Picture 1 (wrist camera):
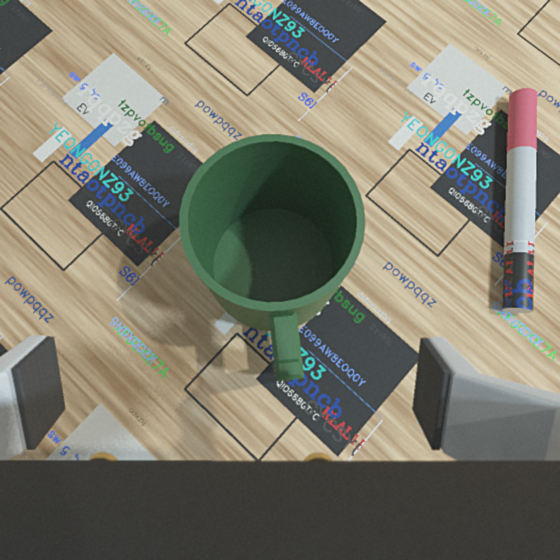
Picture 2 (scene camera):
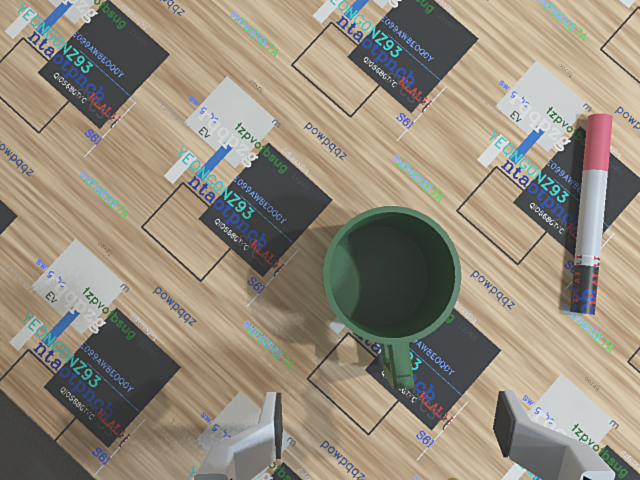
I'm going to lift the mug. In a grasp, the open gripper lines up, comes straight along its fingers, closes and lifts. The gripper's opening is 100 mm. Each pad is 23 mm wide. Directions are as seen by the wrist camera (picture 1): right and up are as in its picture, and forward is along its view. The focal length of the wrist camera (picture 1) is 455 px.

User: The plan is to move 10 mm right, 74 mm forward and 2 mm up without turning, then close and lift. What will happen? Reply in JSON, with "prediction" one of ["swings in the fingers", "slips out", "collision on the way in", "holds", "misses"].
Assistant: {"prediction": "holds"}

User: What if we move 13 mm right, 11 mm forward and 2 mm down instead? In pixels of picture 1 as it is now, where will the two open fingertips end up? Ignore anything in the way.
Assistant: (121, 372) and (447, 373)
